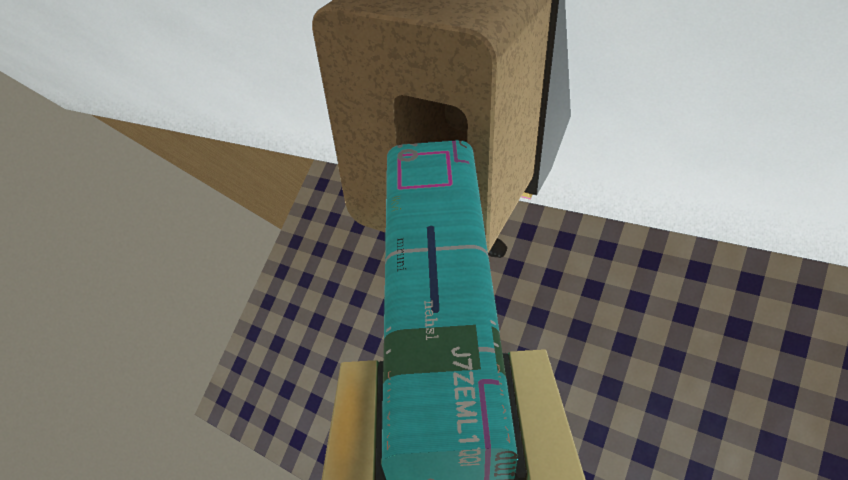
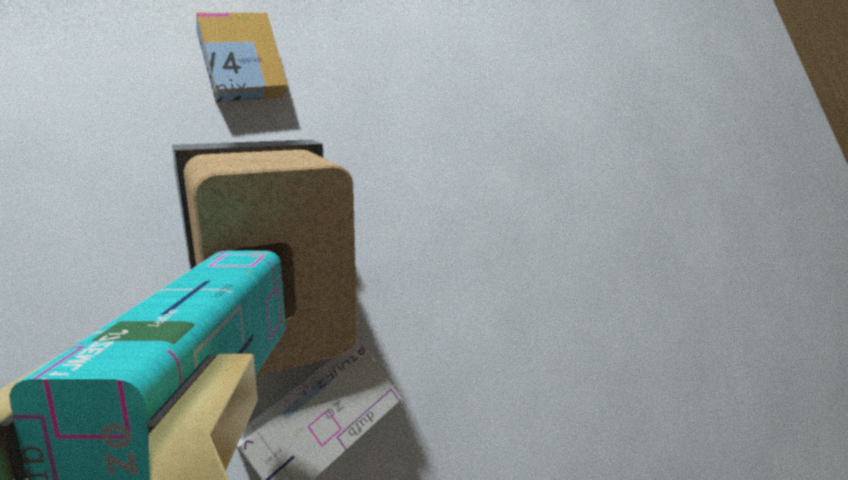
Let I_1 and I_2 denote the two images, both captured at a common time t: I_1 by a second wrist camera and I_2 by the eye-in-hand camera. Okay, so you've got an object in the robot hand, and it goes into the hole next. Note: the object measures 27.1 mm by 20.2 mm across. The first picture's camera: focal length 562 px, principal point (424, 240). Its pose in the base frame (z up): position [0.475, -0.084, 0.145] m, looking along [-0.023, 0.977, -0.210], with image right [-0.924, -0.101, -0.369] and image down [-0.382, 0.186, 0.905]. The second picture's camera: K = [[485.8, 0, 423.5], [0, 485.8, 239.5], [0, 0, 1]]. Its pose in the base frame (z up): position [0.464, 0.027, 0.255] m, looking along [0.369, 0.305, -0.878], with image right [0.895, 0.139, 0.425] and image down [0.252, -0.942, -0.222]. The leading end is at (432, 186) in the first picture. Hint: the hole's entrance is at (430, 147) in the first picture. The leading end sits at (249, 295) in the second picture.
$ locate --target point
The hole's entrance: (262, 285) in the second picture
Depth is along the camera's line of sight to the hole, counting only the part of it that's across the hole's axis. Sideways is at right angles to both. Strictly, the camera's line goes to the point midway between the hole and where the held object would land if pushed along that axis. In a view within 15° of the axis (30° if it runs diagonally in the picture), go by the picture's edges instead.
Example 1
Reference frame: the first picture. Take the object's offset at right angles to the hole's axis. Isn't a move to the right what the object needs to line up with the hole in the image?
No
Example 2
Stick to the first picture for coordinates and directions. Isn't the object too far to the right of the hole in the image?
Yes
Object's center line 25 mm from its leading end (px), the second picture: (213, 331)
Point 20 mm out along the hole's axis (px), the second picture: (276, 310)
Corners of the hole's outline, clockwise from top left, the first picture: (391, 92), (467, 108), (467, 199), (399, 180)
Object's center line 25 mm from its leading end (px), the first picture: (437, 264)
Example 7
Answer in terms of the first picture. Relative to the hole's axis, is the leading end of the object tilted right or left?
Left
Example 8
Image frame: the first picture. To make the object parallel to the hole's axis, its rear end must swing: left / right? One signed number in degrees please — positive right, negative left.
-26
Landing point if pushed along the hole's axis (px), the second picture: (242, 281)
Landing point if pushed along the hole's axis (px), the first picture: (451, 161)
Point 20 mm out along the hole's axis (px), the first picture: (393, 192)
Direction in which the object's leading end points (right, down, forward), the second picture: [0.00, -0.24, 0.97]
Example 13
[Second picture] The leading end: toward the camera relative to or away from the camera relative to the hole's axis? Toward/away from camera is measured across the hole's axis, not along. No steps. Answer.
Toward
